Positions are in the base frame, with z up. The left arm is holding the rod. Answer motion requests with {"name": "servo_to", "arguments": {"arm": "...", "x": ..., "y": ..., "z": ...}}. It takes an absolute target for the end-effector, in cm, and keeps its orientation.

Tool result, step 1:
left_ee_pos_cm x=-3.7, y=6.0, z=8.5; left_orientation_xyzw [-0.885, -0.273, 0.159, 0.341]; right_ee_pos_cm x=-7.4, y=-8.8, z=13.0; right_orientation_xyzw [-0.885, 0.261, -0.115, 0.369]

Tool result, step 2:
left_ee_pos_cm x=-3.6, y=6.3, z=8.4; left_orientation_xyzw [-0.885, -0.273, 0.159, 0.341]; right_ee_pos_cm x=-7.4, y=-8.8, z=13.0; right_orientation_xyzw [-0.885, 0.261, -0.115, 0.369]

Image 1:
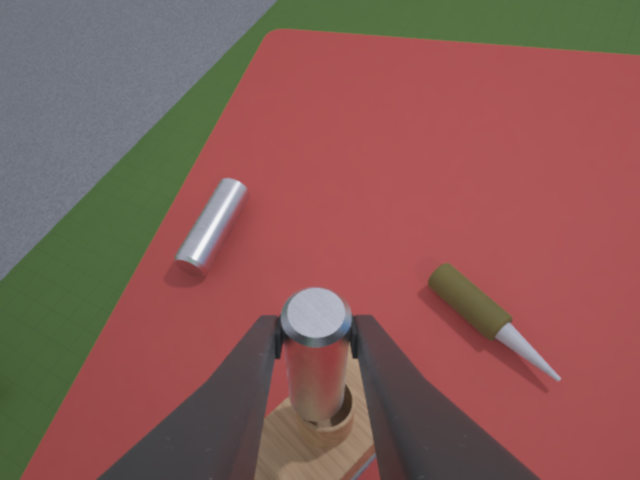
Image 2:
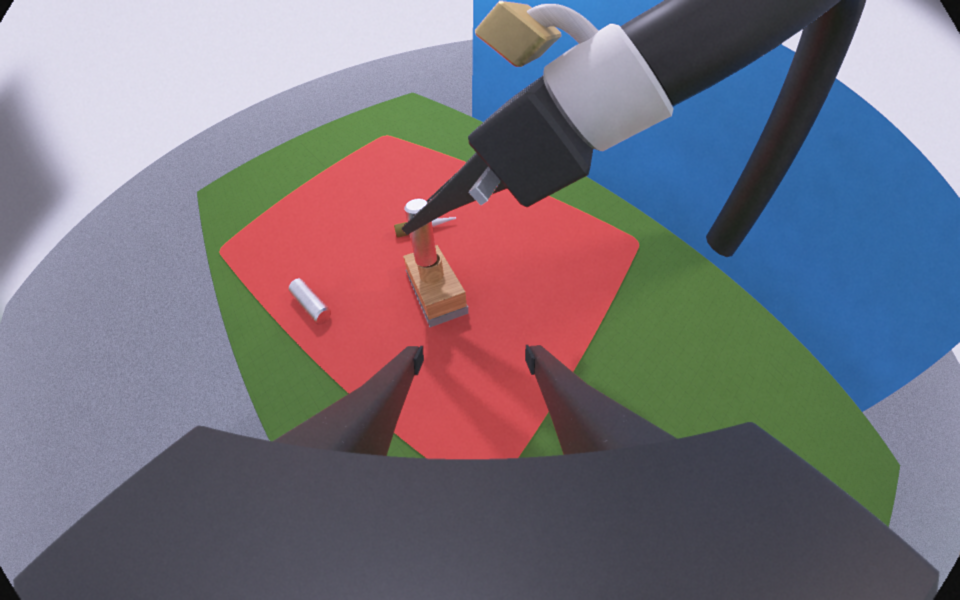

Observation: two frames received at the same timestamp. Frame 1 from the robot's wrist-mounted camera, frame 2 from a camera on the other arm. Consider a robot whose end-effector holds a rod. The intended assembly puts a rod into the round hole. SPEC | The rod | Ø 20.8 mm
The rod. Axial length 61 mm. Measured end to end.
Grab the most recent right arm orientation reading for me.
[-0.885, 0.261, -0.115, 0.369]

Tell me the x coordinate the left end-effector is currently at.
-3.6

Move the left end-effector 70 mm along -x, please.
{"name": "servo_to", "arguments": {"arm": "left", "x": -10.6, "y": 6.3, "z": 8.4}}
